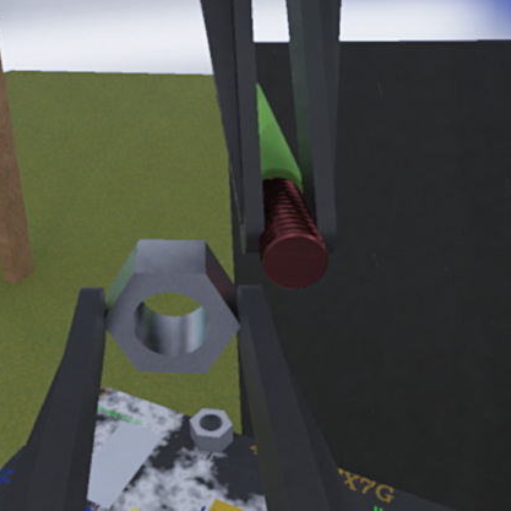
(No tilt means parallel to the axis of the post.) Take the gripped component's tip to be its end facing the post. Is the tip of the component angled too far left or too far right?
Too far right
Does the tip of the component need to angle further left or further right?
Further left
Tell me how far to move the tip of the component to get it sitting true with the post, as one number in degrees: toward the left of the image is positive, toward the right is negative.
2°
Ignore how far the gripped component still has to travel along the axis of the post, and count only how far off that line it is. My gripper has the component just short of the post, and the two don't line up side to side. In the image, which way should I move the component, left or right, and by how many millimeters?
Right, 29 mm
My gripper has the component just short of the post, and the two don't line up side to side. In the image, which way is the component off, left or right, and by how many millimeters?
Left, 29 mm
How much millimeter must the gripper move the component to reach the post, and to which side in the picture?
29 mm to the right
